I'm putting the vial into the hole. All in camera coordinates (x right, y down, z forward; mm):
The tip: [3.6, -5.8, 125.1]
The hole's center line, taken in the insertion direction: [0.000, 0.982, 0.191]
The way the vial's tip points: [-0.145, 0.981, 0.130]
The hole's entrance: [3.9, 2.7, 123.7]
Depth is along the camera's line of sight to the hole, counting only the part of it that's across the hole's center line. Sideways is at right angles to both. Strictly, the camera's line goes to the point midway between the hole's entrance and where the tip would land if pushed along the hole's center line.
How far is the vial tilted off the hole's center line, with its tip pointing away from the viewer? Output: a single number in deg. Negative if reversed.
-4
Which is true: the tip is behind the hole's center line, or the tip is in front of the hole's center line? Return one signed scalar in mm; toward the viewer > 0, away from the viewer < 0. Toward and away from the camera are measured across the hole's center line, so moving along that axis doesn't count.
-3.1
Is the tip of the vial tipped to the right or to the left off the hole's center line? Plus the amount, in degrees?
Left, 8 degrees
